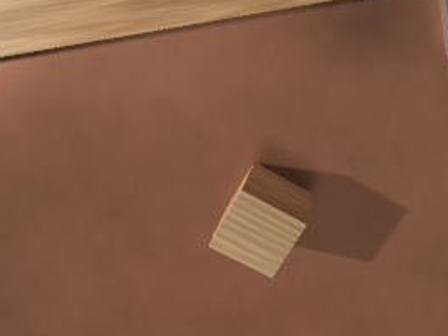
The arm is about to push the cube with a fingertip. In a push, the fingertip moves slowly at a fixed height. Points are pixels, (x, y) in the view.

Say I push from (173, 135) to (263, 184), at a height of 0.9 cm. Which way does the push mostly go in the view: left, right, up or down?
right

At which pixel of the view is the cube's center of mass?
(262, 218)

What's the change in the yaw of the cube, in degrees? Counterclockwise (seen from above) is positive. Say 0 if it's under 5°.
-40
